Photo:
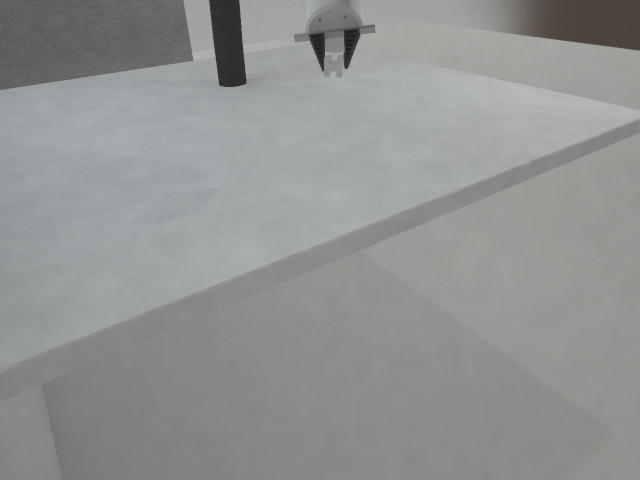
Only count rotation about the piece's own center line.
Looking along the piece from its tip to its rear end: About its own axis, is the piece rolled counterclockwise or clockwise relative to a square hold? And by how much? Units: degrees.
8° clockwise

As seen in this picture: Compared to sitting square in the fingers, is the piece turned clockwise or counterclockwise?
clockwise
